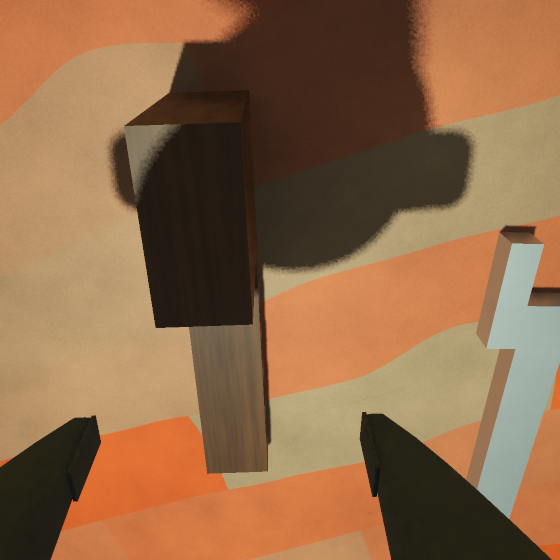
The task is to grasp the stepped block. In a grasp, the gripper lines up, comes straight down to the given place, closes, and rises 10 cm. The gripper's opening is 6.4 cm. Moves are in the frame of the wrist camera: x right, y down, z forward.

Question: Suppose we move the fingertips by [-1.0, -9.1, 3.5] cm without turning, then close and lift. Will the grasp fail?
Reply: No

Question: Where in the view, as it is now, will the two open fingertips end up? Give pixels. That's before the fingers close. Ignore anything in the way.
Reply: [105, 103] and [311, 102]

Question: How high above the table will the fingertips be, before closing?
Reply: 2.8 cm
